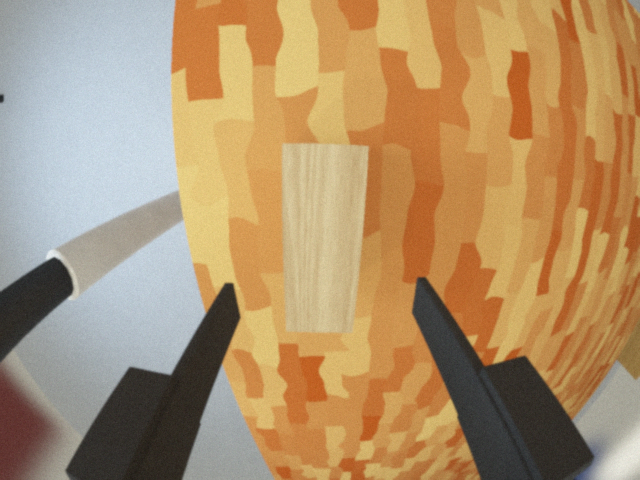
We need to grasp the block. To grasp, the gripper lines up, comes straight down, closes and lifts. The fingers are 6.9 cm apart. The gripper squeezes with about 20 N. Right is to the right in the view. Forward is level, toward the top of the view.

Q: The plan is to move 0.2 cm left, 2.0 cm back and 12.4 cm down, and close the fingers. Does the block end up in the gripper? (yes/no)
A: yes
